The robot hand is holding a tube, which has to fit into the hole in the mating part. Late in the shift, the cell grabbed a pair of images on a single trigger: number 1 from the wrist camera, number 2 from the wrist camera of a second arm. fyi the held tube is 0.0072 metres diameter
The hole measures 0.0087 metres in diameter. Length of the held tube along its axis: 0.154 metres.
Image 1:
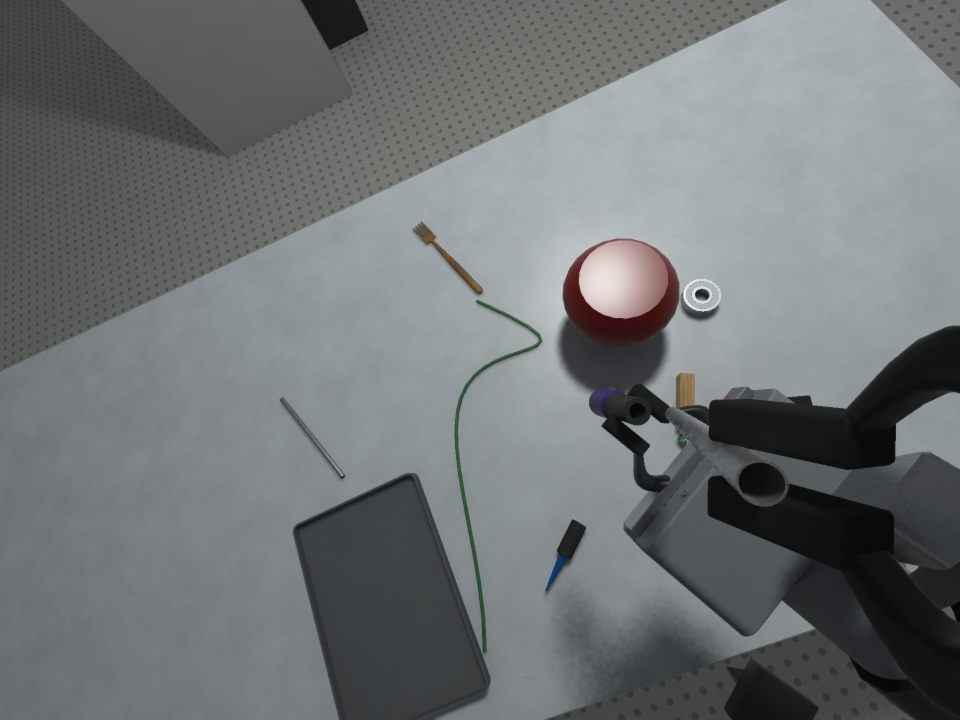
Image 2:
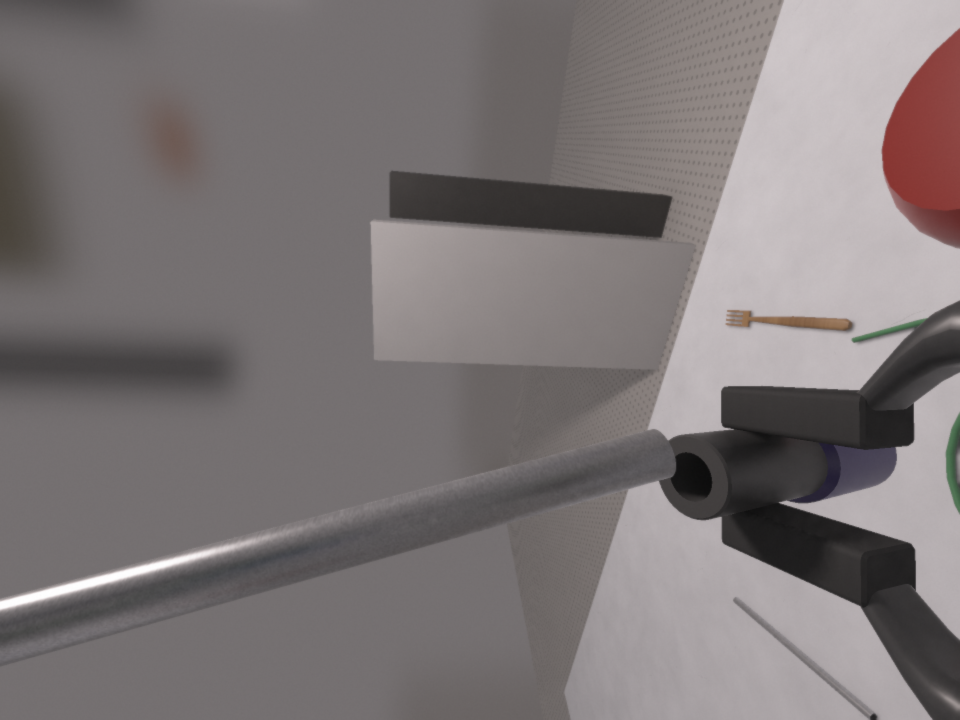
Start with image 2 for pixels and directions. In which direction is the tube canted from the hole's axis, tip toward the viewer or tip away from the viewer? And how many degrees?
Toward, 21°
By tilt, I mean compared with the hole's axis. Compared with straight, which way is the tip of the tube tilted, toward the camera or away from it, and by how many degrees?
Toward the camera, 21°
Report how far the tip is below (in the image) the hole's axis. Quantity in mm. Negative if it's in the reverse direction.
-4
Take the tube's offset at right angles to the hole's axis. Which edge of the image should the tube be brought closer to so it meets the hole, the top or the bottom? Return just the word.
bottom
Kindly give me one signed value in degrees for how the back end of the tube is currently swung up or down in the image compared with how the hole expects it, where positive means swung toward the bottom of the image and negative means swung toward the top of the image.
+6°
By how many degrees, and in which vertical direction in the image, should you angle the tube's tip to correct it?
6° down
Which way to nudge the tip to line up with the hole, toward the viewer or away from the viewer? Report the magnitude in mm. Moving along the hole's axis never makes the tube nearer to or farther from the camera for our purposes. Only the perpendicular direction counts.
Away, 10 mm
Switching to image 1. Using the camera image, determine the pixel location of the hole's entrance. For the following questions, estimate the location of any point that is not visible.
(637, 411)
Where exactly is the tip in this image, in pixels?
(673, 414)
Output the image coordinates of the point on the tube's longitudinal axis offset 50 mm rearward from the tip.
(685, 423)
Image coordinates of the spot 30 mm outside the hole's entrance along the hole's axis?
(663, 417)
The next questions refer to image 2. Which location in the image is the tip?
(660, 453)
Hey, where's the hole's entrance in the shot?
(689, 476)
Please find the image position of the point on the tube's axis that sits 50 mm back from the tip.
(310, 547)
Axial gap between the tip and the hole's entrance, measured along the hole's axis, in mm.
17 mm
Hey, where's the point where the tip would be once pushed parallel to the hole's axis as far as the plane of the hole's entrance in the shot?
(732, 443)
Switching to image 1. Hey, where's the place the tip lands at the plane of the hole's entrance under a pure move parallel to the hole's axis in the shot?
(657, 410)
